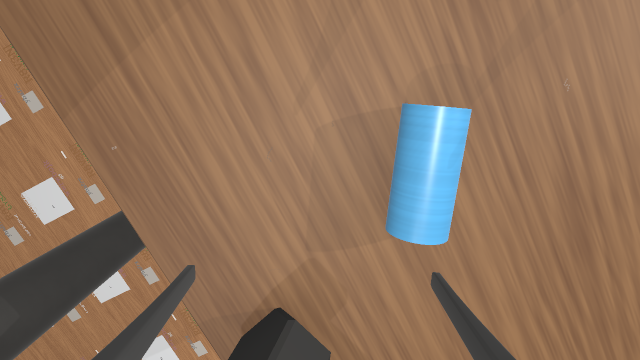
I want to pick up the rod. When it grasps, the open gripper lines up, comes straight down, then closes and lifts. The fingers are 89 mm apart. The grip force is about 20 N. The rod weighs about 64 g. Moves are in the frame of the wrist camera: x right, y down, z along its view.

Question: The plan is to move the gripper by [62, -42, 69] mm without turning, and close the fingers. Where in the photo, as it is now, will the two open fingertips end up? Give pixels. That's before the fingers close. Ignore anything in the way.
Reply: [346, 167] and [499, 172]

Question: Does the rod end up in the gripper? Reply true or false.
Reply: true
